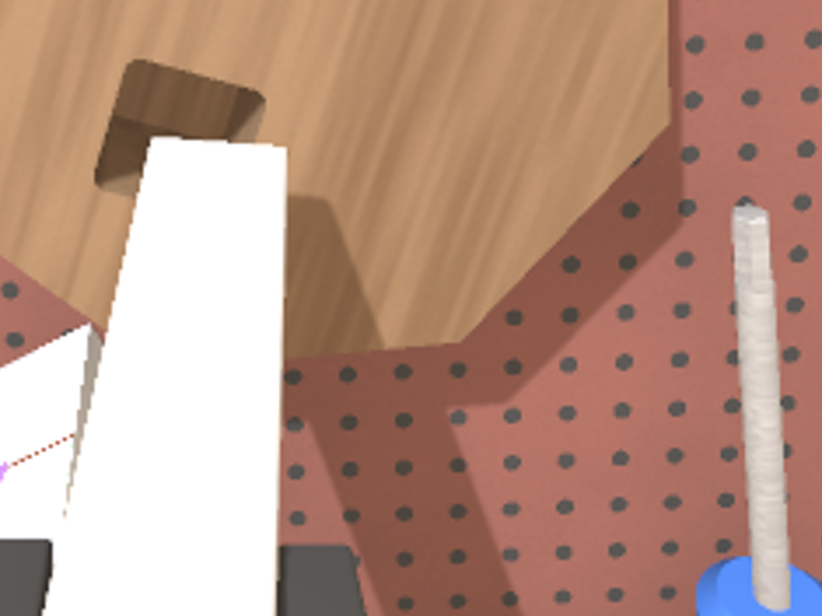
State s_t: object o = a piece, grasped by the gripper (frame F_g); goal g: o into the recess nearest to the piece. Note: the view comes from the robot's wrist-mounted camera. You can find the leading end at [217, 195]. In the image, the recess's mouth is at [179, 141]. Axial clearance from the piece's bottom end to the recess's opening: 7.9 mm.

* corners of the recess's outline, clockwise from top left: [128, 55], [270, 94], [228, 223], [89, 186]
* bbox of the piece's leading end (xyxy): [155, 138, 283, 250]
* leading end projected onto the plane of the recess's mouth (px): [215, 162]

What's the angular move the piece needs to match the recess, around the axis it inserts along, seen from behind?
15 degrees clockwise

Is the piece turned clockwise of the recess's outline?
No.

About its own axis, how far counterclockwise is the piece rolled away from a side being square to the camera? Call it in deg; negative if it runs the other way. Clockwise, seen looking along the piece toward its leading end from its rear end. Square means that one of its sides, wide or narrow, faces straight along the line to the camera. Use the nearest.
4

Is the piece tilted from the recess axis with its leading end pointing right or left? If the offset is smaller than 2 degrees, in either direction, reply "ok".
right

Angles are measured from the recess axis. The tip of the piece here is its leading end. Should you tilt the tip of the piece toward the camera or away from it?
away

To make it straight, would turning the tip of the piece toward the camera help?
No

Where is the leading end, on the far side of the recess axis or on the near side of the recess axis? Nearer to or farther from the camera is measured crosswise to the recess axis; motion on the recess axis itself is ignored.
far side

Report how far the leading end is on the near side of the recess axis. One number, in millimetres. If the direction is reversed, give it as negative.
-2.8
